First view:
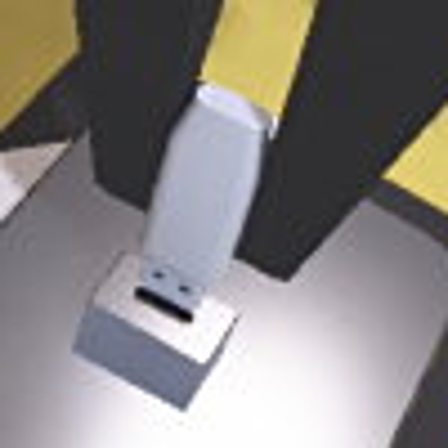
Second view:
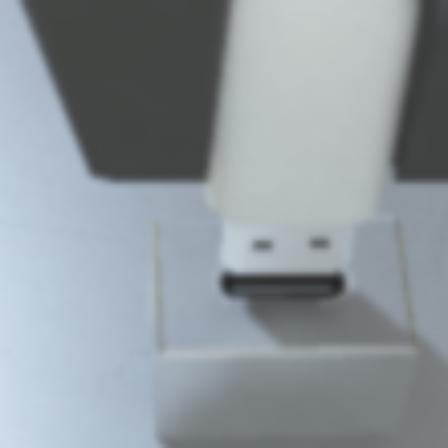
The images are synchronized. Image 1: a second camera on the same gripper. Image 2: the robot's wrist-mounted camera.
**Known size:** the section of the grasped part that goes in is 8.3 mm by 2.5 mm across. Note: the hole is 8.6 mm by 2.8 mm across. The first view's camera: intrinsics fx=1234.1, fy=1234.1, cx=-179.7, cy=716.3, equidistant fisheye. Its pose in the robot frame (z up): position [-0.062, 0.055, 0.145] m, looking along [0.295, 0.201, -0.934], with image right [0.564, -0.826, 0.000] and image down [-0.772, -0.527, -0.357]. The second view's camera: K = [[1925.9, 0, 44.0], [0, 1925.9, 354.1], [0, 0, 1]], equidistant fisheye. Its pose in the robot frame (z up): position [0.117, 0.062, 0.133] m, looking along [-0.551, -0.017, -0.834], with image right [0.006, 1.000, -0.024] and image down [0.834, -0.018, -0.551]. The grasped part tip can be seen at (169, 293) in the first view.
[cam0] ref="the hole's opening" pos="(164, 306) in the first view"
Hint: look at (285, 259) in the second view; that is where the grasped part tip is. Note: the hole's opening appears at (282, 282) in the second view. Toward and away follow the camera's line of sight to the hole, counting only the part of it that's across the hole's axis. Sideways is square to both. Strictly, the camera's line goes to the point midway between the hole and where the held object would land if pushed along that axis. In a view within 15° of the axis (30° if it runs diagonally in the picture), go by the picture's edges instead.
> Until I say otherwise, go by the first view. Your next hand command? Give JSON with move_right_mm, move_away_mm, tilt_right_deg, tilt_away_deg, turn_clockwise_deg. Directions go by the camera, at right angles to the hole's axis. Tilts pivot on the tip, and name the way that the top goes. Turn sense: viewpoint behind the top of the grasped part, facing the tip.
{"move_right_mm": 0.0, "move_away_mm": 0.0, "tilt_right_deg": 0, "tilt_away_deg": 0, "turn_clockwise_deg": 0}
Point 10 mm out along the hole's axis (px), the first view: (183, 253)
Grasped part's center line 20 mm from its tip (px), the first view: (209, 180)
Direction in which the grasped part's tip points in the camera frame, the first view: [0.00, 0.36, 0.93]
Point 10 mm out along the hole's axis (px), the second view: (295, 188)
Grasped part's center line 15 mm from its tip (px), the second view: (304, 108)
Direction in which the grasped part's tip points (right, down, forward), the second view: [0.02, 0.55, 0.83]
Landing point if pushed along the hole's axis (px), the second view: (282, 282)
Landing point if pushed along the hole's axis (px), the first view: (164, 306)

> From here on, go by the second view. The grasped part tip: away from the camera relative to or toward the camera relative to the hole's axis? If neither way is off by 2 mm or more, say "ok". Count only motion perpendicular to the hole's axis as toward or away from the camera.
ok
